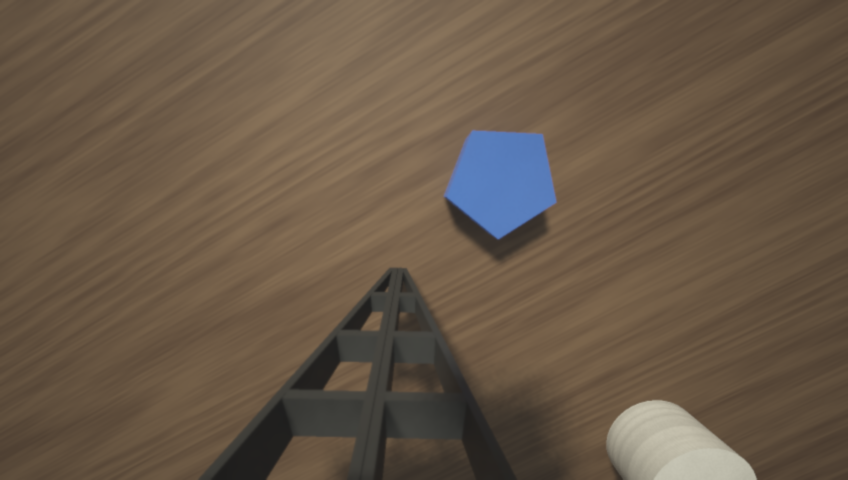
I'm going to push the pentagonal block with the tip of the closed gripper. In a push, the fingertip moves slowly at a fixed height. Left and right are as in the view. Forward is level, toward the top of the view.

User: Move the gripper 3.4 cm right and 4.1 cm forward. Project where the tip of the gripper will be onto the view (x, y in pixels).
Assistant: (479, 174)

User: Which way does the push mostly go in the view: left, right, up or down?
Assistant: up

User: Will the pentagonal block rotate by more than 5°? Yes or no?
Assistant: Yes
